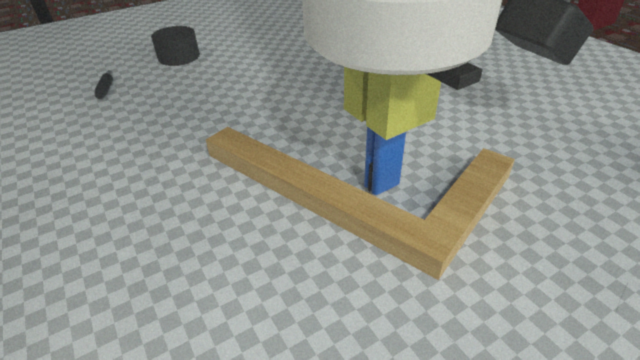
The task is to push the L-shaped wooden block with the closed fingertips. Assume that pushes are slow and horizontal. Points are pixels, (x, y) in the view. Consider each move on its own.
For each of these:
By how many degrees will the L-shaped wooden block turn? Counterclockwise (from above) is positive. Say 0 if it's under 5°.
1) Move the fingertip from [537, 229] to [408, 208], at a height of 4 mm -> 0
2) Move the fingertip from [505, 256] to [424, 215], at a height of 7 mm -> 0
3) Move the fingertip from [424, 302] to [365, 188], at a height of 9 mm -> 17
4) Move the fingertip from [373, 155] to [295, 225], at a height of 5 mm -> 20
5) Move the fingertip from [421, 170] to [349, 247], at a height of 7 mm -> -22
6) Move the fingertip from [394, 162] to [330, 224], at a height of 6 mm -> 0
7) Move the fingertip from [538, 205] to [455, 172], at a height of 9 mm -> 11
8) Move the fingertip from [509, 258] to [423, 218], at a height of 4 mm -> 0
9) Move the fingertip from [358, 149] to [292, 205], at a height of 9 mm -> 21
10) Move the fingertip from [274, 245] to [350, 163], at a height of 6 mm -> -30
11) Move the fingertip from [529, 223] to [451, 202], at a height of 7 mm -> 0
